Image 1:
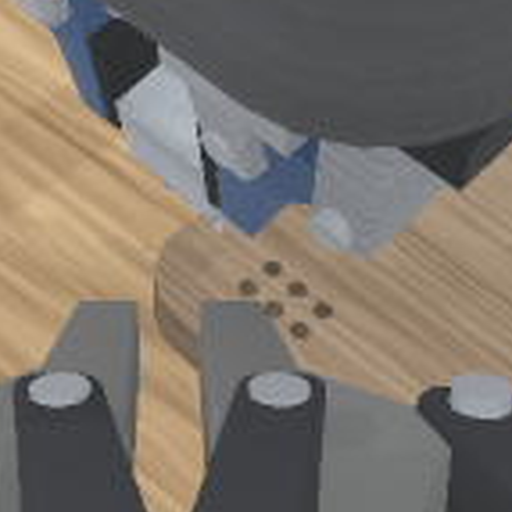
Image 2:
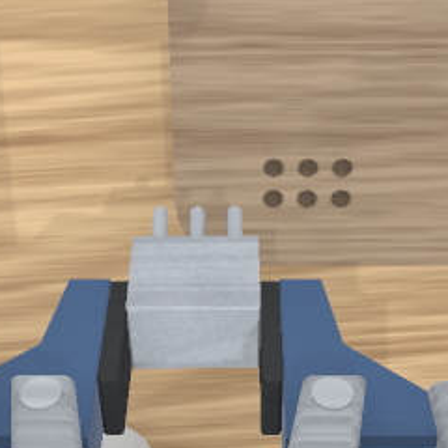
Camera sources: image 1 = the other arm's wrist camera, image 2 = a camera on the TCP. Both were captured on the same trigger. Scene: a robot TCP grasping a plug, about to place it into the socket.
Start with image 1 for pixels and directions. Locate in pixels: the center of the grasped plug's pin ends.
(207, 193)

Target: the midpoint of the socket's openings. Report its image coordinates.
(286, 297)

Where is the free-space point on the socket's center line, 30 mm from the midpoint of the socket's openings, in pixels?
(311, 162)

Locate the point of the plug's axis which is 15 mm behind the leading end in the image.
(195, 136)

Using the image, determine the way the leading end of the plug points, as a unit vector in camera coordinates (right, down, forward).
[0.14, 0.45, 0.88]

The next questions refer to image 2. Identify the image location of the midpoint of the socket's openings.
(307, 184)

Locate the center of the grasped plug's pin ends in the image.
(198, 225)

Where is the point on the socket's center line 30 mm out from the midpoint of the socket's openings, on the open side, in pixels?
(321, 292)

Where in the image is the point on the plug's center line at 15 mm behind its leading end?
(195, 302)

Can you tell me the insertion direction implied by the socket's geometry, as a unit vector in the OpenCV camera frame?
[0.00, -0.48, 0.88]

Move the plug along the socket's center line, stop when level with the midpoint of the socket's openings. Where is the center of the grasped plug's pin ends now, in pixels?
(200, 191)

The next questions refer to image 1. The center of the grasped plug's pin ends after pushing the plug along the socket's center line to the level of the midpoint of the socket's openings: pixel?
(204, 238)

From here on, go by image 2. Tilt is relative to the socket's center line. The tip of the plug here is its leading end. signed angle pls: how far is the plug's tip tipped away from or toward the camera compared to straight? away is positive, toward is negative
-13°

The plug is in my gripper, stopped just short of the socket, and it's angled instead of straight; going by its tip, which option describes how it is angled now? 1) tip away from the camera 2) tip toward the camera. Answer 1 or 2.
2

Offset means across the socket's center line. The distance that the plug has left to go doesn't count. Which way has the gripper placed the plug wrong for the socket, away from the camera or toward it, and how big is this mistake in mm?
Away from the camera, 1 mm.

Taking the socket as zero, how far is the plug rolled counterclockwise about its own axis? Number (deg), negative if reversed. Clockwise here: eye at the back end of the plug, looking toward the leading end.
0

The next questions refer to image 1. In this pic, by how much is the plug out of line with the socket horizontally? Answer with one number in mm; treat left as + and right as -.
+13 mm

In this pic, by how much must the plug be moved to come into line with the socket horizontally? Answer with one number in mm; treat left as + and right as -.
-13 mm
